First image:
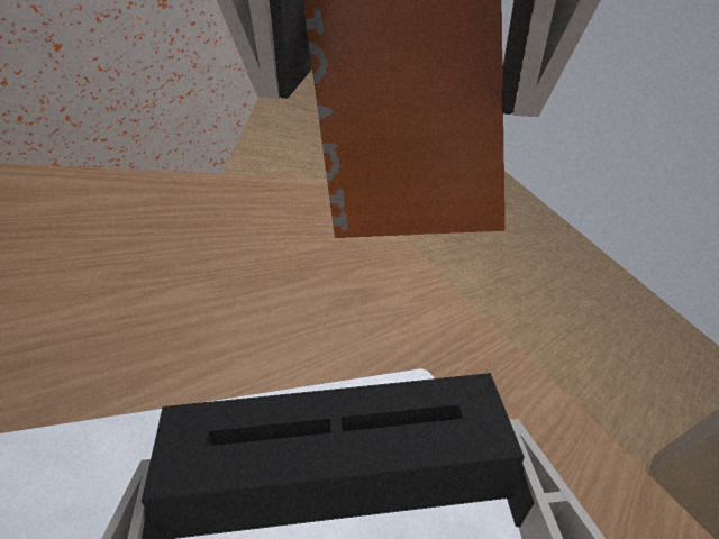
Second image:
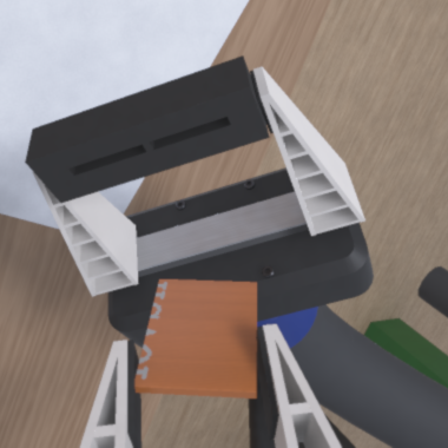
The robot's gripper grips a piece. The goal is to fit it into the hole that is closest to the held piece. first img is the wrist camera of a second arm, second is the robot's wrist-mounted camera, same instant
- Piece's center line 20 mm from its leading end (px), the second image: (200, 345)
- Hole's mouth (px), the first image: (401, 417)
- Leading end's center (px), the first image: (417, 232)
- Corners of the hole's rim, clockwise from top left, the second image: (148, 142), (227, 116), (231, 124), (153, 150)
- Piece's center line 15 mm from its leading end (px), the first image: (409, 124)
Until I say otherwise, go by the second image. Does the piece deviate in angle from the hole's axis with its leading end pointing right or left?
Right
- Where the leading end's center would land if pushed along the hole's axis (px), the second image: (194, 144)
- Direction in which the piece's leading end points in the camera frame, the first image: [0.11, 0.93, 0.34]
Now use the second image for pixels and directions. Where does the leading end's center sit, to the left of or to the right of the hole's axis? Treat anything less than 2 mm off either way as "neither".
neither
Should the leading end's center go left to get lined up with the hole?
Yes
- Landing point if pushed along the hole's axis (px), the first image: (404, 438)
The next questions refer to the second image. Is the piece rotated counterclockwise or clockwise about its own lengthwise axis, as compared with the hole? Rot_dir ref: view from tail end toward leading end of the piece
Clockwise
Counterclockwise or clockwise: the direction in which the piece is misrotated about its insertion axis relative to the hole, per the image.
clockwise
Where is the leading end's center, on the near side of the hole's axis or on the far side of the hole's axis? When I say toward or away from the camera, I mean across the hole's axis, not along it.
Far side
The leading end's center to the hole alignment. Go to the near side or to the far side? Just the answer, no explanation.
Near side
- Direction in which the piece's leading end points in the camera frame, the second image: [0.08, -0.48, 0.87]
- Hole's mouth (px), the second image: (189, 133)
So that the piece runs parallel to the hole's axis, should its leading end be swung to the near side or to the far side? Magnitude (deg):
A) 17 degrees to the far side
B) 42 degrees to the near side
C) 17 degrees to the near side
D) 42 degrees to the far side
C
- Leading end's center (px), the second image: (208, 283)
